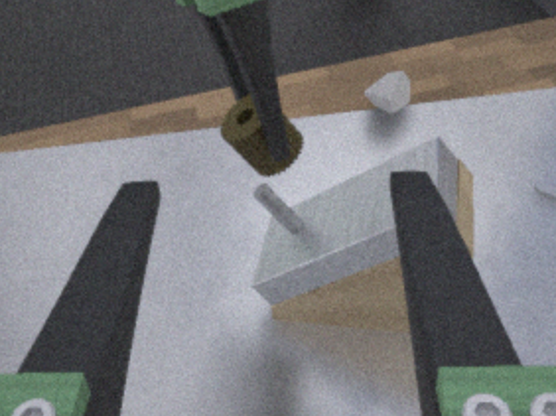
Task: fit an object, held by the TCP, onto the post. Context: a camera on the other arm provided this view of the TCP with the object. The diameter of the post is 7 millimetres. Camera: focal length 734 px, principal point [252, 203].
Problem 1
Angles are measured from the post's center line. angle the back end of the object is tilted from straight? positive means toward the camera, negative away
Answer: +14°
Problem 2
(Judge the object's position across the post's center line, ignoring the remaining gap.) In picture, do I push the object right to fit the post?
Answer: No
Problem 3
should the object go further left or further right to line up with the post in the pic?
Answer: further left
